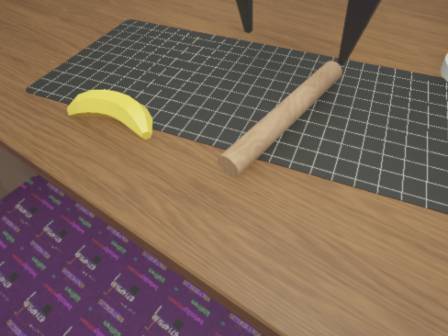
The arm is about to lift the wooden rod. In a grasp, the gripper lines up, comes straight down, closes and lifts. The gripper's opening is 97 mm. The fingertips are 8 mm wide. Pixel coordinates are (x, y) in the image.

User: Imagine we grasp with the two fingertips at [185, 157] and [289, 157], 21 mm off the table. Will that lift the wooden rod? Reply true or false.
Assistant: false
